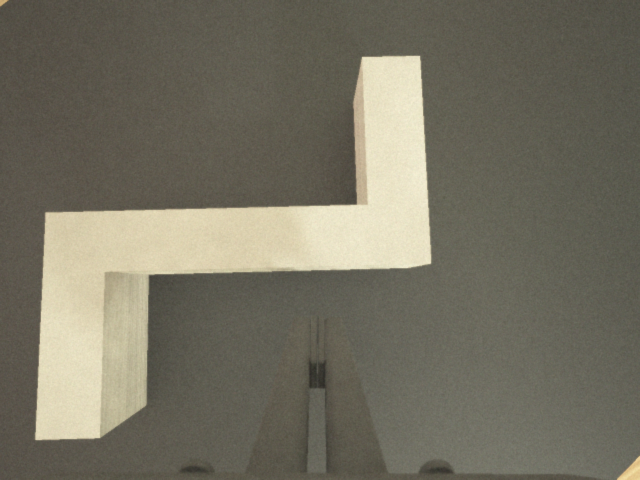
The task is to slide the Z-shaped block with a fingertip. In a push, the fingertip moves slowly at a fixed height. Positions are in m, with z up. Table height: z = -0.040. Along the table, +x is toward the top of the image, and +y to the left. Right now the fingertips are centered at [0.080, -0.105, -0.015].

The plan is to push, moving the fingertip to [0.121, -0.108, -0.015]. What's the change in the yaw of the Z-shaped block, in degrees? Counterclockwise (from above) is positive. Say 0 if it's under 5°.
19

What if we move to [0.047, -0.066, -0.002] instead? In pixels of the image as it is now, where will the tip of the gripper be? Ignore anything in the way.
[174, 459]

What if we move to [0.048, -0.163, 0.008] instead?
[550, 468]

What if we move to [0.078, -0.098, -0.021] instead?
[297, 333]
